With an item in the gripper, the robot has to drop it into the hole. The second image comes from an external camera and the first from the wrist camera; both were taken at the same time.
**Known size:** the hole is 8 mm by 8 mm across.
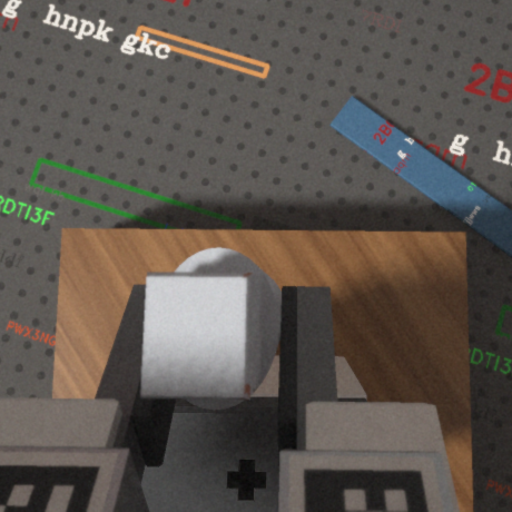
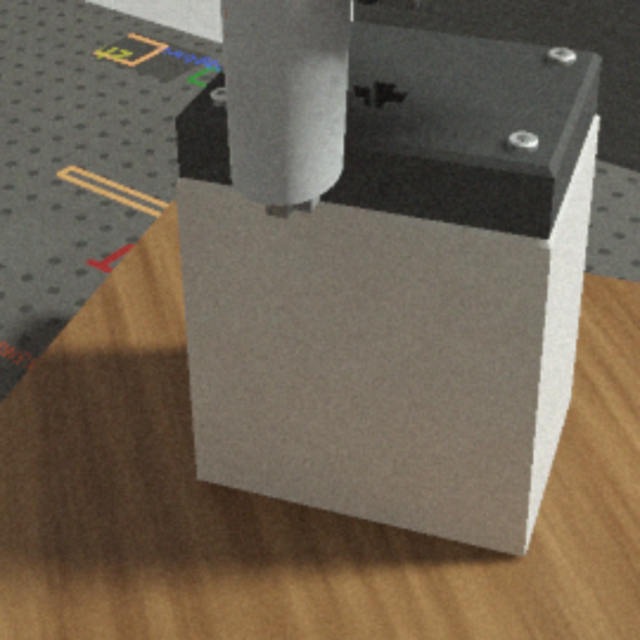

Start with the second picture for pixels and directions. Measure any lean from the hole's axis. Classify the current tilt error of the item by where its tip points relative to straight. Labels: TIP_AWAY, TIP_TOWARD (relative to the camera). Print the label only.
TIP_AWAY
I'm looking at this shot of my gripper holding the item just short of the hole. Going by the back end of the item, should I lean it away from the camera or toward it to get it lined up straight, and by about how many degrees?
Away from the camera, 2°
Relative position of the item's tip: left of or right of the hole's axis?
Left
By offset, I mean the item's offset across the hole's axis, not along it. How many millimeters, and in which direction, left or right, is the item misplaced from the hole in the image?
12.4 mm, left
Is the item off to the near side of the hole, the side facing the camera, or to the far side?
near
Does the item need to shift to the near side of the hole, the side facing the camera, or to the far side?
far
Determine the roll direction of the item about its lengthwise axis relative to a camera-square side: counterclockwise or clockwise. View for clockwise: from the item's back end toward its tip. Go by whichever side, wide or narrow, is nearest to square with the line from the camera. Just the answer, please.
Clockwise
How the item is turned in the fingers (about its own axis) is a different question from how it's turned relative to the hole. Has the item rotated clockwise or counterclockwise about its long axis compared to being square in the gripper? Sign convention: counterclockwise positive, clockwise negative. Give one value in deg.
0
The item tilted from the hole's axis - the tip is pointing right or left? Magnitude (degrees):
Left, 1°
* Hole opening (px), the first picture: (246, 480)
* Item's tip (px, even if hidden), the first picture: (255, 311)
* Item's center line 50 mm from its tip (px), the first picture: (214, 328)
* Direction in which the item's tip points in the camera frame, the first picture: [0.04, 0.15, 0.99]
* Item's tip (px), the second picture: (287, 201)
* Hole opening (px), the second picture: (378, 94)
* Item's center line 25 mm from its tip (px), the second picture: (286, 23)
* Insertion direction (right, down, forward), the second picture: [0.01, 0.87, 0.50]
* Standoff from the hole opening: 1.2 mm
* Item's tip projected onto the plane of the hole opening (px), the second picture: (287, 210)
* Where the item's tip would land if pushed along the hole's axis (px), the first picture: (256, 311)
